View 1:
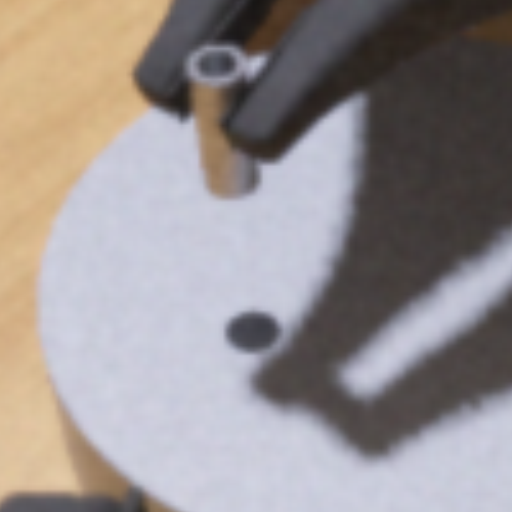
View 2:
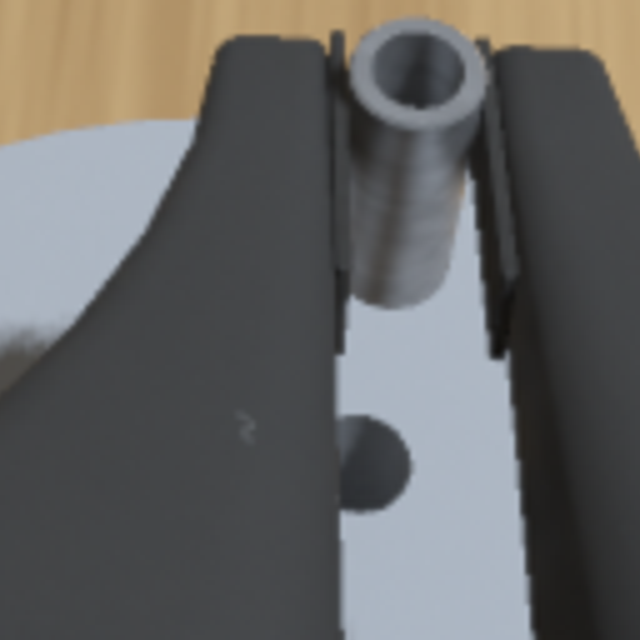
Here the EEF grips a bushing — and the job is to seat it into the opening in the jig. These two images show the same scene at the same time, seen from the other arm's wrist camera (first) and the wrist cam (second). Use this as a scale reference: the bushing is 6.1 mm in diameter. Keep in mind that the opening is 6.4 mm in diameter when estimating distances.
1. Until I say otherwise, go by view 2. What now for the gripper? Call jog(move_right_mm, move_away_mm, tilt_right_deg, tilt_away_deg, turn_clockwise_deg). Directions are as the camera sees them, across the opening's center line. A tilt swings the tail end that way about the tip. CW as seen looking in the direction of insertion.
jog(0.1, -0.1, 0, 0, 0)

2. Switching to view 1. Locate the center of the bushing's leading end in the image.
[231, 179]

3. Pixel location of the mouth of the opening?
[252, 331]

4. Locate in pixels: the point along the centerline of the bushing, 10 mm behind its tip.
[222, 109]

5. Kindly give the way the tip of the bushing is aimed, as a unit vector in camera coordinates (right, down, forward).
[-0.05, 0.61, 0.79]

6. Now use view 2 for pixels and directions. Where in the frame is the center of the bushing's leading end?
[389, 256]

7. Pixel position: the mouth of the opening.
[358, 463]

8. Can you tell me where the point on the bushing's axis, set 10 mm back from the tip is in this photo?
[406, 146]

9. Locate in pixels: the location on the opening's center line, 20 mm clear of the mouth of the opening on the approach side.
[384, 297]

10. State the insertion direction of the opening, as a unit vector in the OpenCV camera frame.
[-0.02, 0.59, 0.80]

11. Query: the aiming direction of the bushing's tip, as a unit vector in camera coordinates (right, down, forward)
[-0.02, 0.59, 0.80]

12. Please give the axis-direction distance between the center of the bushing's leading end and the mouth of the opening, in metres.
0.0240

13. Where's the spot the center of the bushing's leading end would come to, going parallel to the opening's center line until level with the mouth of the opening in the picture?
[357, 461]

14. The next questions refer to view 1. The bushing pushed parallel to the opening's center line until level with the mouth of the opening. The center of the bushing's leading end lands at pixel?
[252, 332]
